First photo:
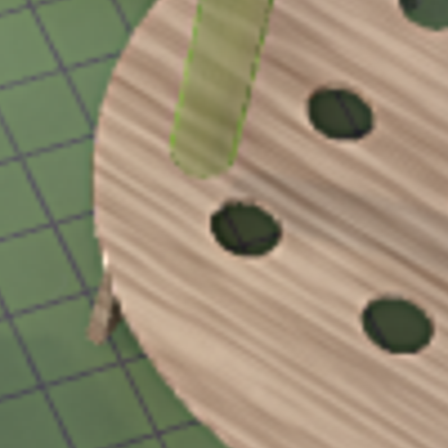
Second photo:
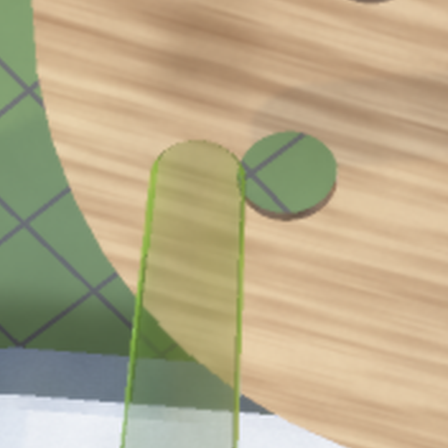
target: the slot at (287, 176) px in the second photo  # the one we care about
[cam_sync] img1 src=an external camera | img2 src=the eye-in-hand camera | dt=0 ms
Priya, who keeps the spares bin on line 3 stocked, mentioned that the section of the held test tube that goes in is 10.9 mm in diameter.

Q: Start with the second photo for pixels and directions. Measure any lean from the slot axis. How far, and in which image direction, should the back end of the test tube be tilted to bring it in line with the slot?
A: 3° to the right

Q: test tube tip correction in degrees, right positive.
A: -3

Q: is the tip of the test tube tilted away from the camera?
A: no

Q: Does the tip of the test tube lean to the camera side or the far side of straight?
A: It leans to the camera side, by 3°.

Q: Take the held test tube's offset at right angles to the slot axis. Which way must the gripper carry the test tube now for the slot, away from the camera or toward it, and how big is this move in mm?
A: Away from the camera, 5.5 mm.
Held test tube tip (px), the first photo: (202,152)
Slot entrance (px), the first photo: (246,226)
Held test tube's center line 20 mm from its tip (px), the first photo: (217,85)
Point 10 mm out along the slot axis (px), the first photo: (258,193)
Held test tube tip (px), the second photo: (198,177)
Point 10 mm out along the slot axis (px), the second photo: (291,218)
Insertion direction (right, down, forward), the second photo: [0.02, -0.54, 0.84]
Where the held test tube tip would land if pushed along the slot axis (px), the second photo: (197,140)
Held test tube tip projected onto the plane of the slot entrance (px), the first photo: (192,183)
